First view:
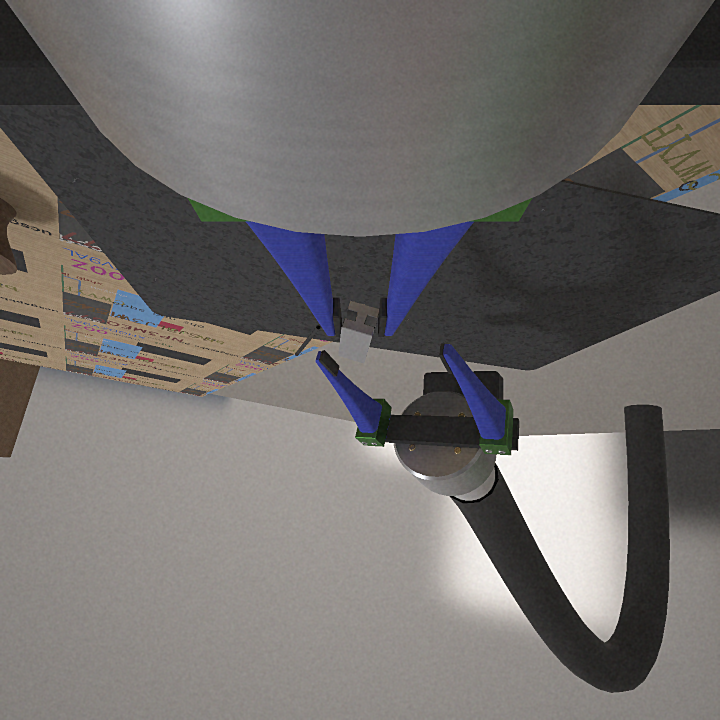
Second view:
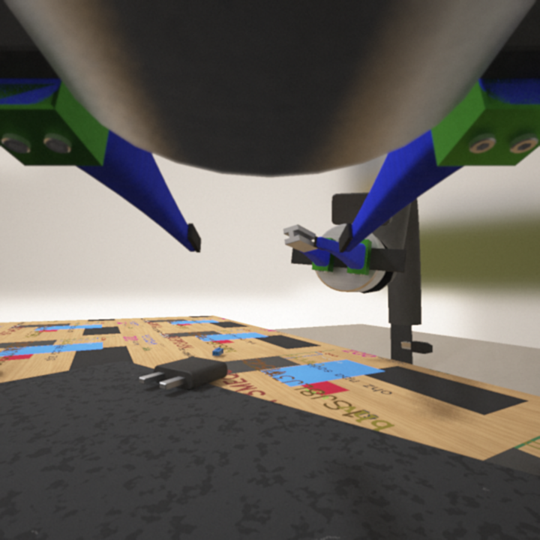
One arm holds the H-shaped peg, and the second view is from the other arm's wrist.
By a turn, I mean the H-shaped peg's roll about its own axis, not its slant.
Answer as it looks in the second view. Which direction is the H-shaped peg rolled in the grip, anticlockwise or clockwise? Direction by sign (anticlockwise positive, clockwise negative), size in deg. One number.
16
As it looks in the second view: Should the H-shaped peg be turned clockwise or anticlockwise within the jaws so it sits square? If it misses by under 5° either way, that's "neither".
Clockwise
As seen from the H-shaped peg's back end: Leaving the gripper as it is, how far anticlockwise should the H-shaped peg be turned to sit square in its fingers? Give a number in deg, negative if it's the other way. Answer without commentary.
16
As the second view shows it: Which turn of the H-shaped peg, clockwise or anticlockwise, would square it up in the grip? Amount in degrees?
16° clockwise
